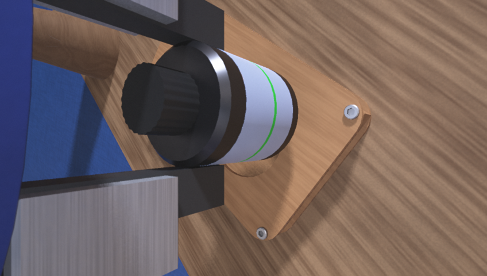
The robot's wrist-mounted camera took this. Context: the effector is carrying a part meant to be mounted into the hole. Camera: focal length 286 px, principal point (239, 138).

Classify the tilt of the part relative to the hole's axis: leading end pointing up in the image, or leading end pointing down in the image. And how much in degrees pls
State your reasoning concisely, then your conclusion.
Leading end at (258, 115)
50 mm back along its center line: (162, 101)
If it were straight, that would be at (161, 102)
The difference has a component of 1.2 px up in the image
At about 3.6 px/mm, that's 1.2 / 3.6 = 0.3 mm
Its tail end leans asin(0.3 / 50) = 0° that way
Final answer: 0°
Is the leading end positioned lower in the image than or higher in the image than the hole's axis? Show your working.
Leading end at (258, 115), hole at (245, 134)
Gap along the axis ≈ 9.7 mm
Pushed straight in, it lands at (270, 116)
Its miss has a component of 20.0 px up in the image
Scale that way ≈ 2.17 px/mm
Offset = 20.0 / 2.17 = 9.2 mm
Final answer: Higher
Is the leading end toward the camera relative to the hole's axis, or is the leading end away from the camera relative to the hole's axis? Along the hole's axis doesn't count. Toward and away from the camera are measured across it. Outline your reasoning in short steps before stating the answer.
Leading end at (258, 115), hole at (245, 134)
Gap along the axis ≈ 9.7 mm
Pushed straight in, it lands at (270, 116)
Its miss has a component of 23.9 px toward the camera
Scale that way ≈ 1.82 px/mm
Offset = 23.9 / 1.82 = 13.1 mm
Final answer: Toward
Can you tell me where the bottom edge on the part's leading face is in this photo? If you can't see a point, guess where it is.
(255, 155)
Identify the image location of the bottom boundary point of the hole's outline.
(242, 176)
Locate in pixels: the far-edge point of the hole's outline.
(213, 131)
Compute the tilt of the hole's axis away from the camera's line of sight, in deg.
35°
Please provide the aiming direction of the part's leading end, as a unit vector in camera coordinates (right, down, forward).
[0.60, 0.01, 0.80]
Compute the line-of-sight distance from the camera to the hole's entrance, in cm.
13.6 cm
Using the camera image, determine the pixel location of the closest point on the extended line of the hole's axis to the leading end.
(232, 134)
